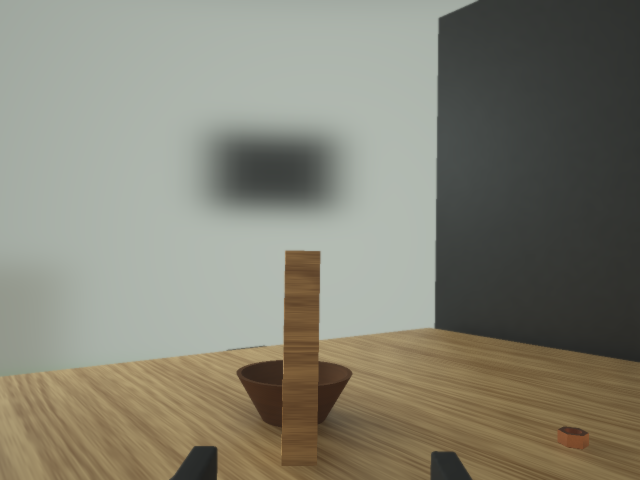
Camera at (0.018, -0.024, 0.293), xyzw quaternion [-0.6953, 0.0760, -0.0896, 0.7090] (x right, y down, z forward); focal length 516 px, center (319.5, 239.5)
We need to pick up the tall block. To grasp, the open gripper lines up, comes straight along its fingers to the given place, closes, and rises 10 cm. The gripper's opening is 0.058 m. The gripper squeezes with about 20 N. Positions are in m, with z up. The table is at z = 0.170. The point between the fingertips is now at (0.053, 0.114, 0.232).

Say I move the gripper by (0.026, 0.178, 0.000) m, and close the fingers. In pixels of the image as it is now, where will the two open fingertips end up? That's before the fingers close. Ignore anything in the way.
(248, 349) and (342, 351)

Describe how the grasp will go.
It's held firmly, and lifts cleanly.

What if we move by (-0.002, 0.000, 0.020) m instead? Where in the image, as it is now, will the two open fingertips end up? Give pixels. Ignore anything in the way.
(212, 400) and (424, 404)

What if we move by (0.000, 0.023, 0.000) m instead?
(214, 444) and (398, 448)
